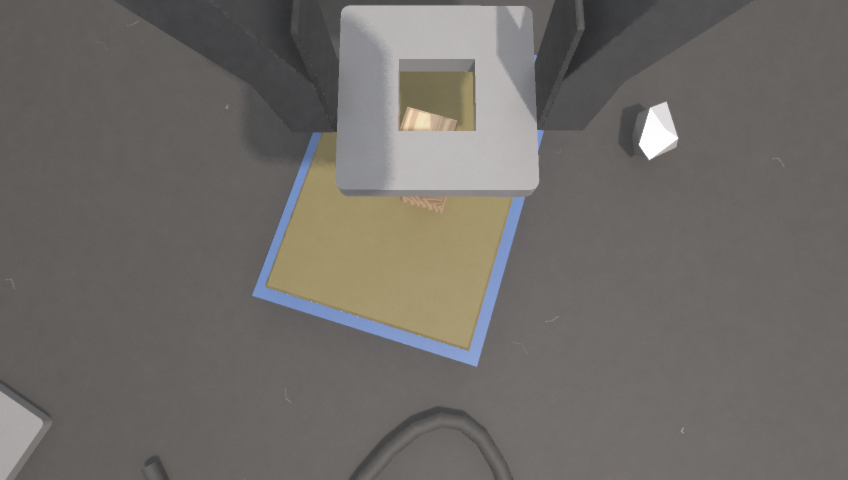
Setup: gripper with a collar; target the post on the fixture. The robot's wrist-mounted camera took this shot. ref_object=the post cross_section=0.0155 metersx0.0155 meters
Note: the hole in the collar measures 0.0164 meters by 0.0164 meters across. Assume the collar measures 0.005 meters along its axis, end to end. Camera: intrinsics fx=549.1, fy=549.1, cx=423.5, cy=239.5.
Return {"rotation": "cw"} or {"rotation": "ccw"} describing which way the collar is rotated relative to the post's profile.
{"rotation": "ccw"}

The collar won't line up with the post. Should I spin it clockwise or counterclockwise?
Spin it 17° clockwise.

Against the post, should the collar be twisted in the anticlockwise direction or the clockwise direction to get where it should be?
clockwise

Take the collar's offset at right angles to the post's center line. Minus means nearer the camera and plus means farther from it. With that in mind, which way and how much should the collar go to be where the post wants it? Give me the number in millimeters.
+9 mm

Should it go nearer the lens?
No

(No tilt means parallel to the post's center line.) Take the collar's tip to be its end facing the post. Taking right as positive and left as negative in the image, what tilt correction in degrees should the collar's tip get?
2°

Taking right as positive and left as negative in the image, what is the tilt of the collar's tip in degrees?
-2°

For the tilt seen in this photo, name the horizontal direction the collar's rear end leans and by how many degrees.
Right, 2°

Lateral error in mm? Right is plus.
3 mm
